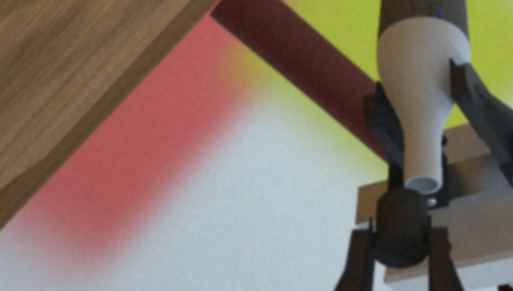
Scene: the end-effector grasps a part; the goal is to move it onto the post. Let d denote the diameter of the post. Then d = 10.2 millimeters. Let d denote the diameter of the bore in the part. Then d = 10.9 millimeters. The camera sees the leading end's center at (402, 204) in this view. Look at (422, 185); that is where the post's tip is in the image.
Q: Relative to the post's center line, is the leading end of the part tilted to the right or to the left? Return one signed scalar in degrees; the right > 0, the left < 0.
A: 0
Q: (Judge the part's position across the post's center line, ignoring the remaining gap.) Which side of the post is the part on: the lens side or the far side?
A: the far side
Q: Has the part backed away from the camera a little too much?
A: Yes
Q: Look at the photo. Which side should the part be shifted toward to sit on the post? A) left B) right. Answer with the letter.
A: B
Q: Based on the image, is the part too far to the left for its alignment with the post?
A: Yes
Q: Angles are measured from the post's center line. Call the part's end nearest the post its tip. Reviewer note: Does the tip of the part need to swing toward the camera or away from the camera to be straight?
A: The tip needs to swing 14° toward the camera.
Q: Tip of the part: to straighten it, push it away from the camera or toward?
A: Toward
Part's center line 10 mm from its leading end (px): (401, 234)
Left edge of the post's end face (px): (403, 185)
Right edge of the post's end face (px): (441, 185)
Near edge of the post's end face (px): (423, 175)
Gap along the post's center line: 2 mm
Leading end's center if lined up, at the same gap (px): (422, 191)
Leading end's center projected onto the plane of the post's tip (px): (402, 198)
